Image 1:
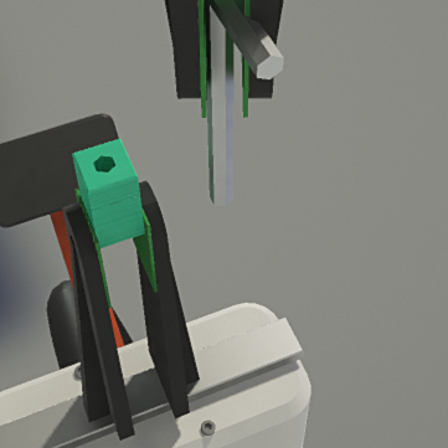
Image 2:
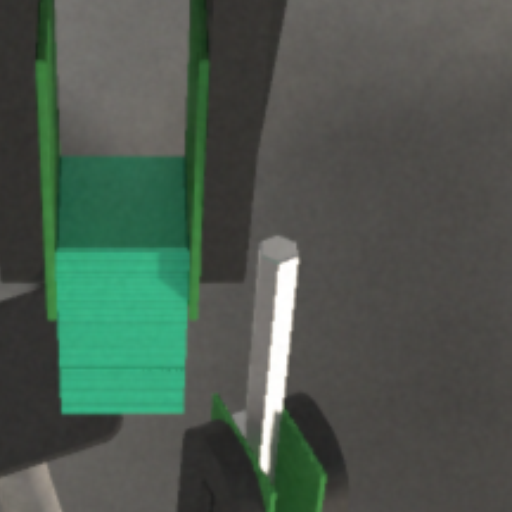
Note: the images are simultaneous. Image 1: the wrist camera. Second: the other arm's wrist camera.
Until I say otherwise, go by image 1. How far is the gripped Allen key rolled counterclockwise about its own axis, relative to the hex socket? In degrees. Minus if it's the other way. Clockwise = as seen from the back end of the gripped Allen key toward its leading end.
0
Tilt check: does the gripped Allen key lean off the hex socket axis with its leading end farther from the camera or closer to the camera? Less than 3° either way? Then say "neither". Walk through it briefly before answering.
If it were straight, the gripped Allen key would be seen about 37° from end-on
It's seen about 37° from end-on
Its back end leans 37 - 37 = 0°
Answer: neither
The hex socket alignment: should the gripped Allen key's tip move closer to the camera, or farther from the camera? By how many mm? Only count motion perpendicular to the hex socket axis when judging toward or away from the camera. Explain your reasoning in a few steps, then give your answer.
Leading end at (221, 198), hex socket at (104, 164)
Gap along the axis ≈ 10.2 mm
Pushed straight in, it lands at (221, 225)
Its miss has a component of 72.8 px closer to the camera
Scale that way ≈ 3.4 px/mm
Offset = 72.8 / 3.4 = 21.4 mm
Answer: farther, 21.4 mm
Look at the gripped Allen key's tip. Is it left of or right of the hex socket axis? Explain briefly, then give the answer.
Leading end at (221, 198), hex socket at (104, 164)
Gap along the axis ≈ 10.2 mm
Pushed straight in, it lands at (221, 225)
Its miss has a component of 110.9 px right
Scale that way ≈ 4.28 px/mm
Offset = 110.9 / 4.28 = 25.9 mm
Answer: right
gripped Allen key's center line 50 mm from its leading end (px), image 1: (219, 25)
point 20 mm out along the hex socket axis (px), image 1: (95, 107)
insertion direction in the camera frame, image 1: [0.03, 0.68, 0.73]
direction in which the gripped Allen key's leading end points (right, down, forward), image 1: [0.03, 0.68, 0.73]
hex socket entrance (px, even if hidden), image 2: (122, 366)
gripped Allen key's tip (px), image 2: (278, 248)
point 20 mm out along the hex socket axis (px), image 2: (122, 482)
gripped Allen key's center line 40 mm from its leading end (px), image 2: (259, 453)
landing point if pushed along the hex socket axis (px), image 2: (284, 186)
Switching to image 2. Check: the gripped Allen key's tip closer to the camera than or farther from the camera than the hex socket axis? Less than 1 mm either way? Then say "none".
farther
